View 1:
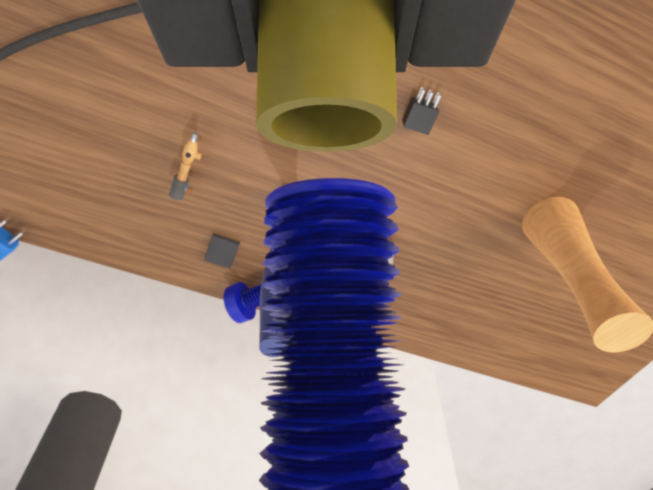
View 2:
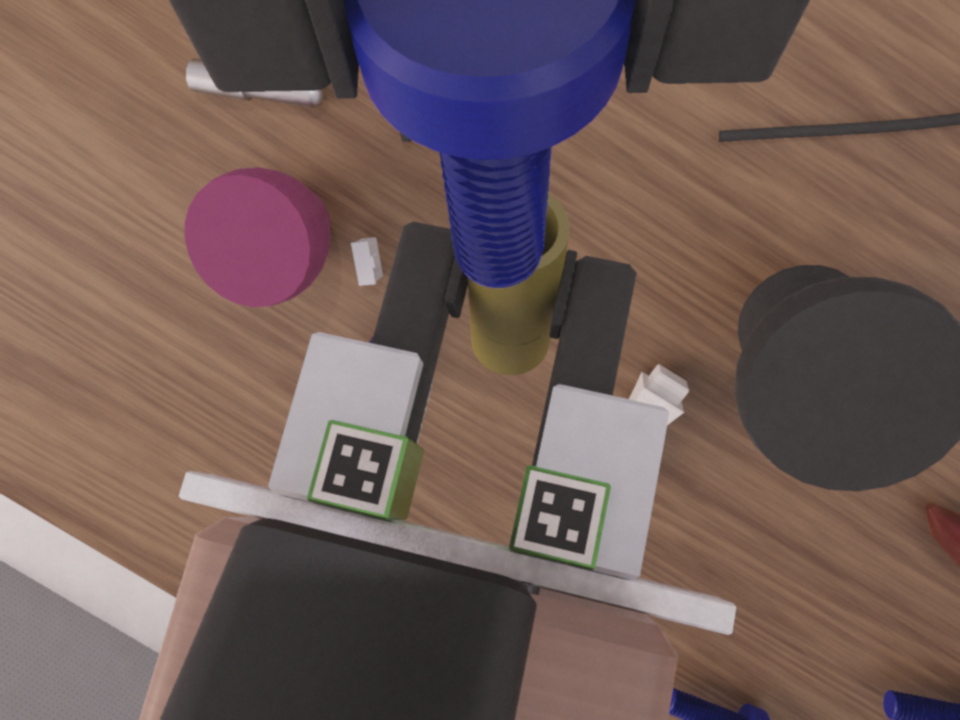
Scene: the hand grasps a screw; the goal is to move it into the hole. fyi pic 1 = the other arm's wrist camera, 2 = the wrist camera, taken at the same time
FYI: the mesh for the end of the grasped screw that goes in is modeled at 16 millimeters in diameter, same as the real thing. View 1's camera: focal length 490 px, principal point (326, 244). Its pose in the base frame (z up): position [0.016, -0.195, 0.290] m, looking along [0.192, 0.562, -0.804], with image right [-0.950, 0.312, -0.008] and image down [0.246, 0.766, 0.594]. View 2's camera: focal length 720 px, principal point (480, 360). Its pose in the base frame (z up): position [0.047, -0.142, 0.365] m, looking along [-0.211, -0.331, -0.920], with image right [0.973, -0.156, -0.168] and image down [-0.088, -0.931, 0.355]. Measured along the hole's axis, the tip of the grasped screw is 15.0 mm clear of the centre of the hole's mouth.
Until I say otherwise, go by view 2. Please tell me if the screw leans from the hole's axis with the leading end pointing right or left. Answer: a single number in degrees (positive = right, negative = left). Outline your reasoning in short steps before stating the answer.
Leading end at (498, 250)
50 mm back along its center line: (491, 35)
If it were straight, that would be at (503, 15)
The difference has a component of 11.2 px left
At about 8.82 px/mm, that's 11.2 / 8.82 = 1.3 mm
Its back end leans asin(1.3 / 50) = 1° that way, so its leading end points right
Answer: 1

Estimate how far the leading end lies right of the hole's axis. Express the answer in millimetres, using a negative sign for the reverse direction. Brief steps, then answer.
Leading end at (498, 250), hole at (517, 227)
Gap along the axis ≈ 15.0 mm
Pushed straight in, it lands at (498, 290)
Its miss has a component of 16.3 px left
Scale that way ≈ 4.98 px/mm
Offset = 16.3 / 4.98 = 3.3 mm
Answer: -3.3

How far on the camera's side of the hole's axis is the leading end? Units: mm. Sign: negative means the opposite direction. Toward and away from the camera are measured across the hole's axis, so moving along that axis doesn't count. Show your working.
View 2: leading end at (498, 250), hole at (517, 227)
View 1: leading end at (330, 198), hole at (326, 128)
Let g be the gap along the axis, d the offset away from view 2's camera, and s the offset to the right in view 2
s ≈ -3.3 mm
In view 2 it looks -4.2 mm out along the axis: 0.56 g + 0.83 d + 0.02 s = -4.2
In view 1 it looks 8.2 mm out along the axis: 0.93 g + 0.37 d + 0.07 s = 8.2
Solving: g = 15.1 mm, d = -15.2 mm
Answer: 15.2

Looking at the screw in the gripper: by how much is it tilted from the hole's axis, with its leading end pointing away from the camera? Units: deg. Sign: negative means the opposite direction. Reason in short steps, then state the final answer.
If it were straight, the screw would be seen about 32° from end-on
It's seen about 29° from end-on
Its back end leans 32 - 29 = 3° towards the camera, so its leading end points away from the camera
Answer: 3
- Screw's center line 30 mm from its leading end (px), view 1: (334, 469)
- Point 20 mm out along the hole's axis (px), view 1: (326, 256)
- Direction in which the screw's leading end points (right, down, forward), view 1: [-0.01, -0.98, 0.21]
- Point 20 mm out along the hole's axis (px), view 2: (520, 164)
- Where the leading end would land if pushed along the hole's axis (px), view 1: (329, 80)

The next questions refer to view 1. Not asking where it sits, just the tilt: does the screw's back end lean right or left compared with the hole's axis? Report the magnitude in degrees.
Right, 1 degree
